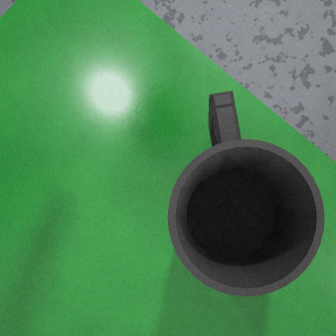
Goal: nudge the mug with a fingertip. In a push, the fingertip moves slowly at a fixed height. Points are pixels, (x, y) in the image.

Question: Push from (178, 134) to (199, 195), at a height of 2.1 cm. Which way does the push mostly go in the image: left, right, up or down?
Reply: down

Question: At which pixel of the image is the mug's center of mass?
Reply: (233, 204)

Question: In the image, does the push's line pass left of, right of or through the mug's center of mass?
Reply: Left of it

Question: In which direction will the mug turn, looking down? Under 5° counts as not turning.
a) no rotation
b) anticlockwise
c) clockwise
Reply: b
